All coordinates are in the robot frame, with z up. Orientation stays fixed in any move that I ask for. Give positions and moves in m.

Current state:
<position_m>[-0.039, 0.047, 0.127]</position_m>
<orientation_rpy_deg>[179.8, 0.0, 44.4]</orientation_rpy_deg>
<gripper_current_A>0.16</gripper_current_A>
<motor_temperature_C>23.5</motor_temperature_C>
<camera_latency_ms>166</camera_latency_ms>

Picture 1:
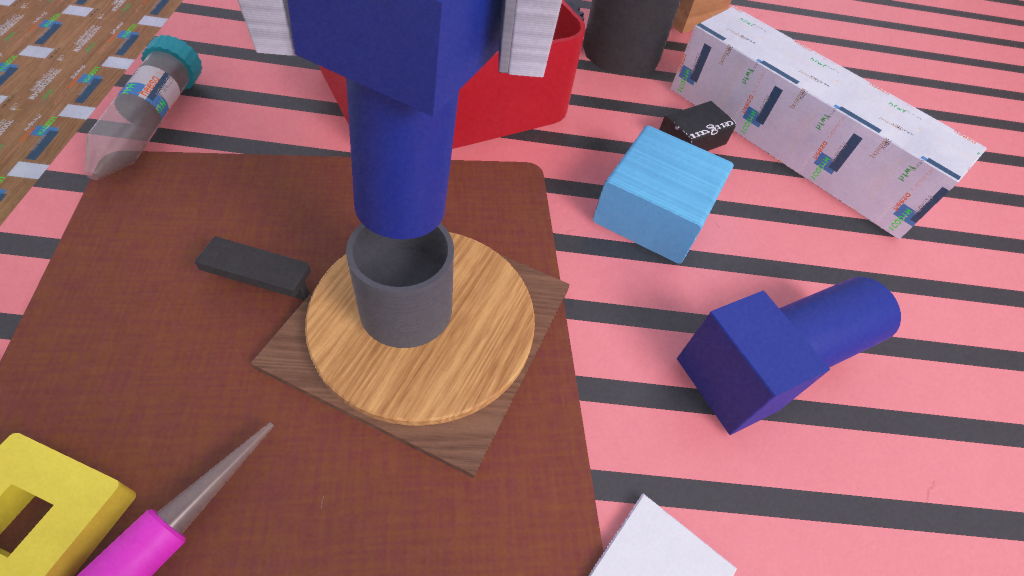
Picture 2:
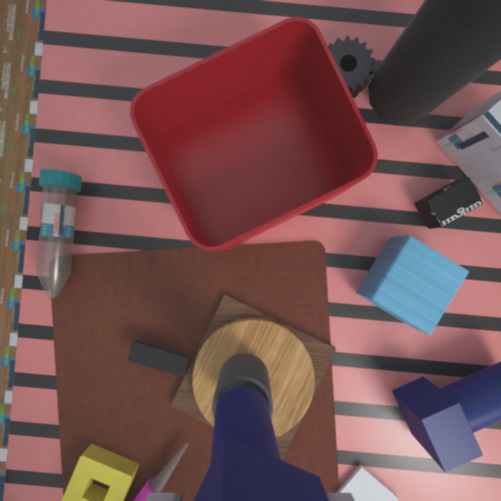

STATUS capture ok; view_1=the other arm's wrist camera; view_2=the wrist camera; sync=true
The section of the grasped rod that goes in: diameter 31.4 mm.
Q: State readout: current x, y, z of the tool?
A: [-0.039, 0.047, 0.127]
